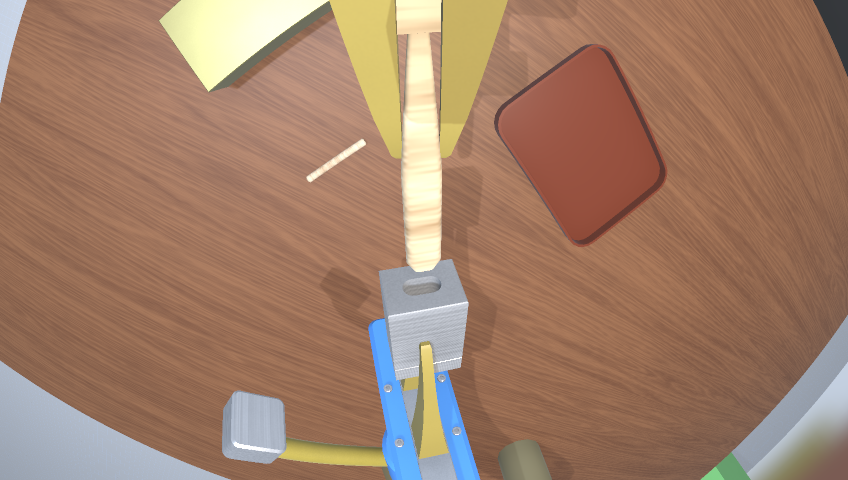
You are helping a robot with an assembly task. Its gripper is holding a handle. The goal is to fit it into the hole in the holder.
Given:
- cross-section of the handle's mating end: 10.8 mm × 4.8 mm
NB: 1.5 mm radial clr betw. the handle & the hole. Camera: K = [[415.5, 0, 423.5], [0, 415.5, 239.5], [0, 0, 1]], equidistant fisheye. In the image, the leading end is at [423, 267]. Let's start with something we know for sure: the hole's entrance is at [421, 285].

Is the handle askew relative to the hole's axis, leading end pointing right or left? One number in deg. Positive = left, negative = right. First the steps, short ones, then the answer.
Leading end at [423, 267]
50 mm back along its center line: [420, 121]
If it were straight, that would be at [422, 122]
The difference has a component of 1.9 px left
At about 4.19 px/mm, that's 1.9 / 4.19 = 0.5 mm
Its back end leans asin(0.5 / 50) = 1° that way, so its leading end points right
Answer: -1

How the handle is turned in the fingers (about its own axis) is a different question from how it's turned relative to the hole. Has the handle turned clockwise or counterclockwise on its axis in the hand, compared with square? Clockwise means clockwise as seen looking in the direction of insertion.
Counterclockwise

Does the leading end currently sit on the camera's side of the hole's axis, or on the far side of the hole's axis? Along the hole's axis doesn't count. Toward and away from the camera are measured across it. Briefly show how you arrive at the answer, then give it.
Leading end at [423, 267], hole at [421, 285]
Gap along the axis ≈ 14.8 mm
Pushed straight in, it lands at [424, 297]
Its miss has a component of 12.0 px towards the camera
Scale that way ≈ 2.22 px/mm
Offset = 12.0 / 2.22 = 5.4 mm
Answer: Camera's side

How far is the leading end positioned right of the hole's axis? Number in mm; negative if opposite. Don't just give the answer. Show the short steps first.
Leading end at [423, 267], hole at [421, 285]
Gap along the axis ≈ 14.8 mm
Pushed straight in, it lands at [424, 297]
Its miss has a component of 2.1 px right
Scale that way ≈ 2.91 px/mm
Offset = 2.1 / 2.91 = 0.7 mm
Answer: +0.7

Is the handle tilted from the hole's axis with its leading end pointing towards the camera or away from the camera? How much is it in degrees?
0°

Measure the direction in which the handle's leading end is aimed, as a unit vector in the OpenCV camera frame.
[0.02, 0.74, 0.67]

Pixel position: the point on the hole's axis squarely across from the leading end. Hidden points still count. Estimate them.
[421, 255]
